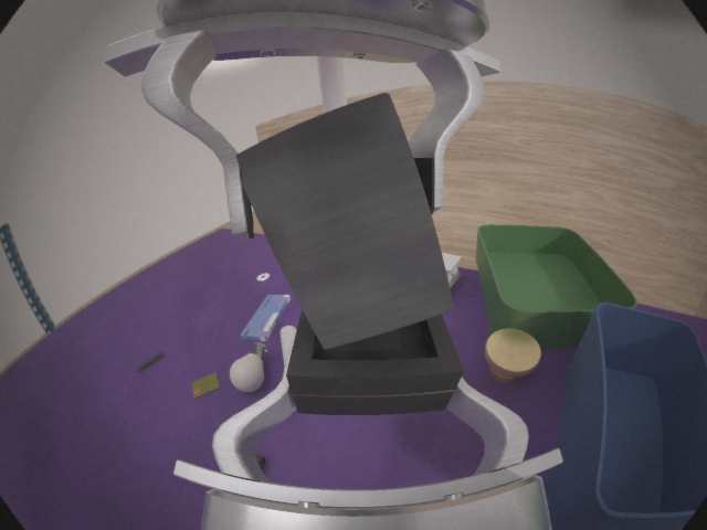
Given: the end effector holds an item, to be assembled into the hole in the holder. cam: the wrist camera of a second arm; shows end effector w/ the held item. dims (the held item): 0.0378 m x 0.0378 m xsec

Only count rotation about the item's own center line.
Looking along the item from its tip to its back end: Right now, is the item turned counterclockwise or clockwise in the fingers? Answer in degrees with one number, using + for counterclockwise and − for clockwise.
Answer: 23

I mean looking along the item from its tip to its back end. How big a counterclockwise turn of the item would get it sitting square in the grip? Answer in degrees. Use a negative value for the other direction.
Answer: -23

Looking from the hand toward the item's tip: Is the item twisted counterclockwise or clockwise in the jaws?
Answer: Clockwise

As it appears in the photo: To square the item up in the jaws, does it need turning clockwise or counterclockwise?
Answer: Counterclockwise
